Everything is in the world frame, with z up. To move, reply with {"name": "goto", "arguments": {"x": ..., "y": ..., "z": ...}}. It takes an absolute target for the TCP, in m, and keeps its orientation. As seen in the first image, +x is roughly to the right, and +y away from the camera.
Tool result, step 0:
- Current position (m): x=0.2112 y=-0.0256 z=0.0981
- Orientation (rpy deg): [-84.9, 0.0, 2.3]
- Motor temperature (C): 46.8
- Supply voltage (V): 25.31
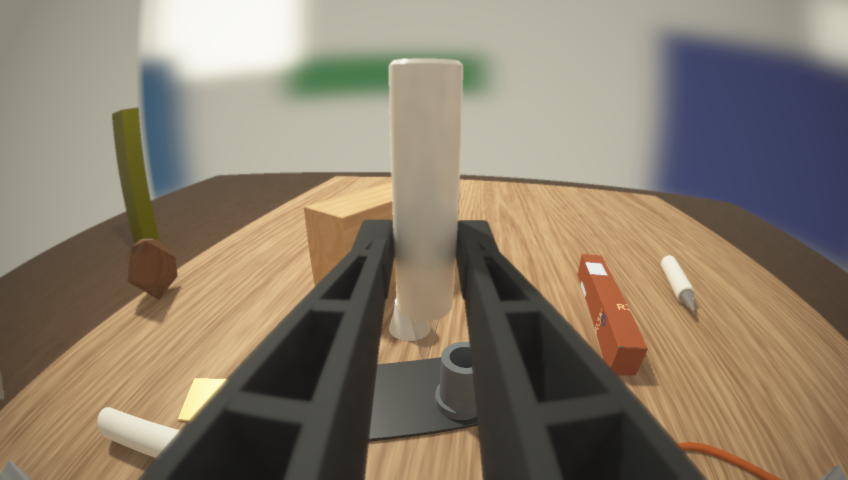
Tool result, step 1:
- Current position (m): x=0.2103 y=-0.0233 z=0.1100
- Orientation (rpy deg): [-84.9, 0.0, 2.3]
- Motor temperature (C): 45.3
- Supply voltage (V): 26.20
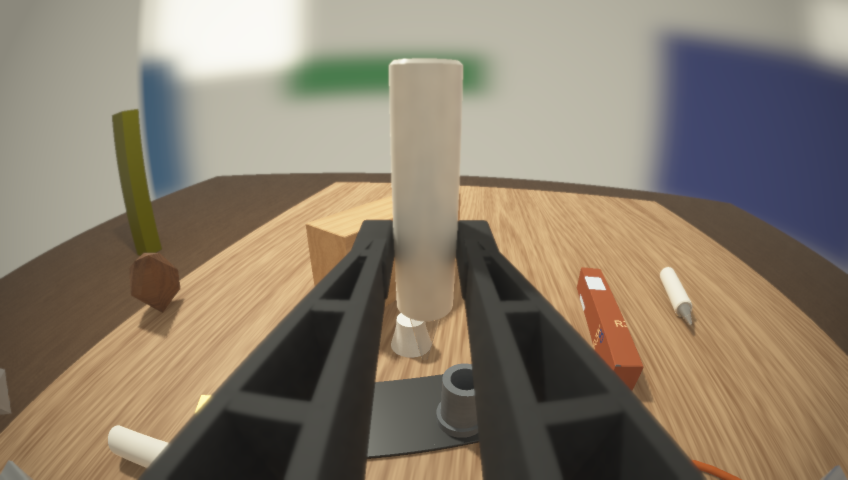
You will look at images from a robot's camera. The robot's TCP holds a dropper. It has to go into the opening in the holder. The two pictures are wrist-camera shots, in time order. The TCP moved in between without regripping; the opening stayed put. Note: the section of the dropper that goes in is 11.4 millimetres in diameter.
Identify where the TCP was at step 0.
x=0.2112 y=-0.0256 z=0.0981

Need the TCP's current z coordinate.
0.1100
